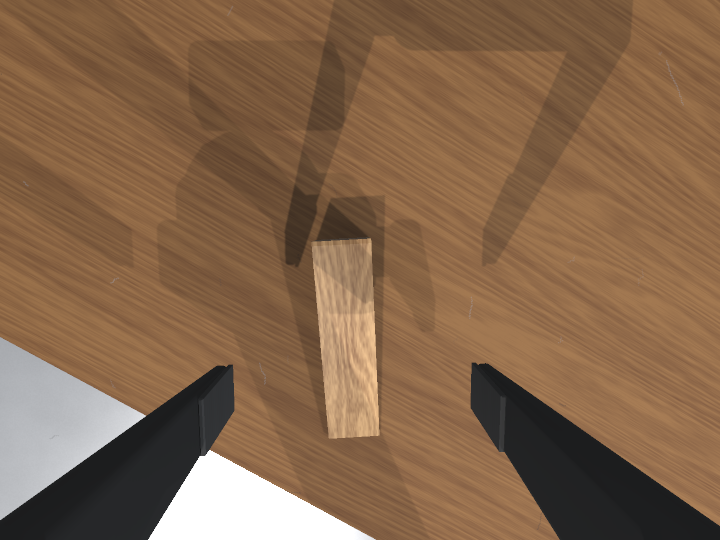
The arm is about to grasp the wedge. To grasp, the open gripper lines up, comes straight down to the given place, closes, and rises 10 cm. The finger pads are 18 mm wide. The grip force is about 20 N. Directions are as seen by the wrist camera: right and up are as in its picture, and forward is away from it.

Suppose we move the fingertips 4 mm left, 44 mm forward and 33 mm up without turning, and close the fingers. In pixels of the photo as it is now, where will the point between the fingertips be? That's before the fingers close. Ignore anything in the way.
[346, 290]

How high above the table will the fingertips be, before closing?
10 mm

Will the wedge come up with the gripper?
Yes
